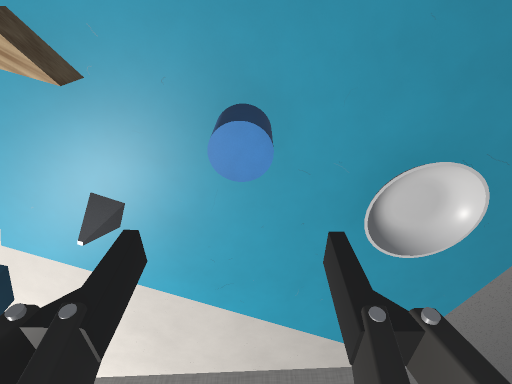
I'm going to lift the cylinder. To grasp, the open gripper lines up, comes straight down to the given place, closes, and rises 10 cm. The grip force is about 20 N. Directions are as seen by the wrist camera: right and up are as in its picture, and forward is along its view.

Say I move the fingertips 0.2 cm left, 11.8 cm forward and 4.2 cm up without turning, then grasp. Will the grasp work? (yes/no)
no

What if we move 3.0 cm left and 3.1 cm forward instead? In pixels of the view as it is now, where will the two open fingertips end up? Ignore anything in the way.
(109, 235) and (253, 236)

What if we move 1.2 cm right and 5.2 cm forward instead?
(197, 229) and (324, 230)

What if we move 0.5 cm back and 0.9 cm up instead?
(138, 227) and (328, 228)

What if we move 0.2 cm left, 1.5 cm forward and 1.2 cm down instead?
(151, 265) and (313, 266)

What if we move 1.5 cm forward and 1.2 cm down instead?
(155, 266) and (317, 267)

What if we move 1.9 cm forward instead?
(158, 239) and (316, 240)
